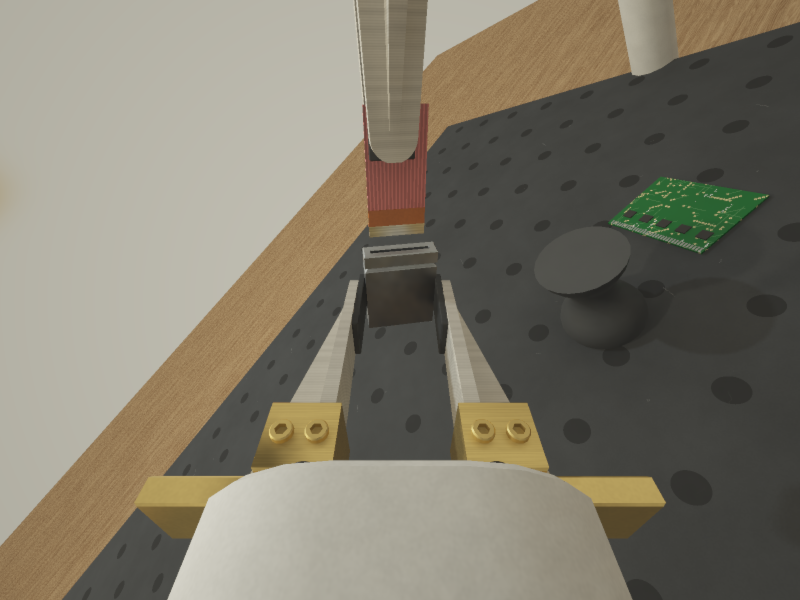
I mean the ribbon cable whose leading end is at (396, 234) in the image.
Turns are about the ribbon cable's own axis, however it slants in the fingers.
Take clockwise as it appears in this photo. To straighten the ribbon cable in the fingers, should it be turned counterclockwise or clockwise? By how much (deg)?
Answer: 0 degrees

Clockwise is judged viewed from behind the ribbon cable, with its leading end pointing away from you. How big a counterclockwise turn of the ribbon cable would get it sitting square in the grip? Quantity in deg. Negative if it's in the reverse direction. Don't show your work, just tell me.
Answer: 0
